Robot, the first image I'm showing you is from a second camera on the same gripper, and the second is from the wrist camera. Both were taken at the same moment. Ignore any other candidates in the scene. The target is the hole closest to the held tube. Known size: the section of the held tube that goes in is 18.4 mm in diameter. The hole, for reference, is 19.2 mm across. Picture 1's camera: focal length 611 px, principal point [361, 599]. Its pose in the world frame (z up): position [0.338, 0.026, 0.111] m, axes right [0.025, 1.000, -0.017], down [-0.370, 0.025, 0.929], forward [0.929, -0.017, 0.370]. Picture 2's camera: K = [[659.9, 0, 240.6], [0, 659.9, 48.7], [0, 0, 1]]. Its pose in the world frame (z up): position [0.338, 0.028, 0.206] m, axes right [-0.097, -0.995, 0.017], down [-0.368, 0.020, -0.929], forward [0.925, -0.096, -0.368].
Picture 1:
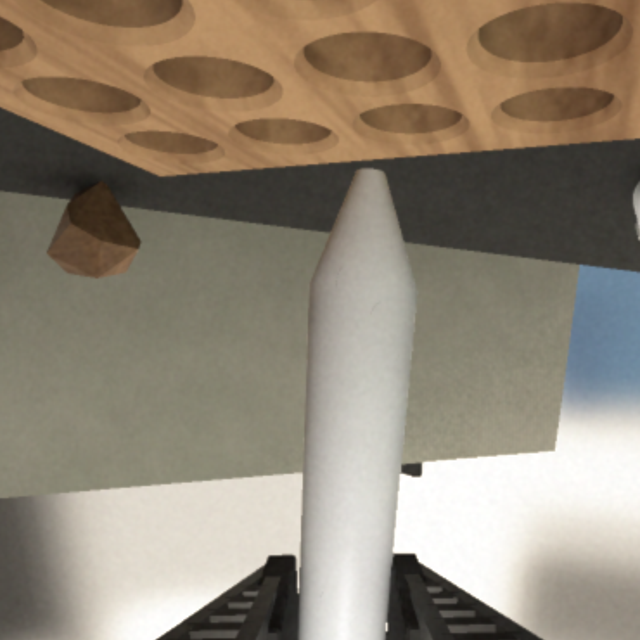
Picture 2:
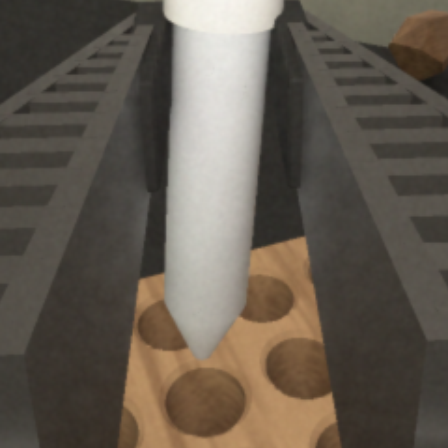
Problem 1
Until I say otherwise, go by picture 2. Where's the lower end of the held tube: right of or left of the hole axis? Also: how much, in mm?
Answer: left, 1 mm
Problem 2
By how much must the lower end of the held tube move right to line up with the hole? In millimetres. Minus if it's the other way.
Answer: 1
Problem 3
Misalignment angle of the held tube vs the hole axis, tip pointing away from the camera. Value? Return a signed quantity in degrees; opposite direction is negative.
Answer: 0
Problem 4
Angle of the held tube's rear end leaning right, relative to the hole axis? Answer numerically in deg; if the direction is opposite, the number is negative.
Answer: 3
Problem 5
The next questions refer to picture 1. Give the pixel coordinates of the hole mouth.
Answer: [367, 67]
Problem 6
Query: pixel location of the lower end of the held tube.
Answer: [370, 172]
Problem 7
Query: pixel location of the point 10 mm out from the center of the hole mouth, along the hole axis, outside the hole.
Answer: [366, 147]
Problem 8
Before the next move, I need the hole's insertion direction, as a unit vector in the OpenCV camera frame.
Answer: [0.02, -0.93, -0.37]
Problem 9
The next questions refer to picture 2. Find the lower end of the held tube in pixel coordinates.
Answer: [202, 351]
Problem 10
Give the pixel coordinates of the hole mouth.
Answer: [205, 395]
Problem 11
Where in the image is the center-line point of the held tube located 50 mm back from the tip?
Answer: [213, 164]
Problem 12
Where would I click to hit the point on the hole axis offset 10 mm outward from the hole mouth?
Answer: [205, 364]
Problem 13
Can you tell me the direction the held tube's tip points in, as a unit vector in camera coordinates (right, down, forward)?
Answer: [-0.07, 0.93, 0.36]
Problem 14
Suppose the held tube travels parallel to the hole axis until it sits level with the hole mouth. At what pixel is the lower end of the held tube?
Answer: [202, 394]
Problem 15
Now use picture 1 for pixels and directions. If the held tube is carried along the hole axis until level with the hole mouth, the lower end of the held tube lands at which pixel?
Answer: [372, 69]
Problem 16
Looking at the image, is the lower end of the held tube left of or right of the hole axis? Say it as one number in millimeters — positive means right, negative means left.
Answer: 1
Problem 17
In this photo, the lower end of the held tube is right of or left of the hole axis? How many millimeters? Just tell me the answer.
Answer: right, 1 mm
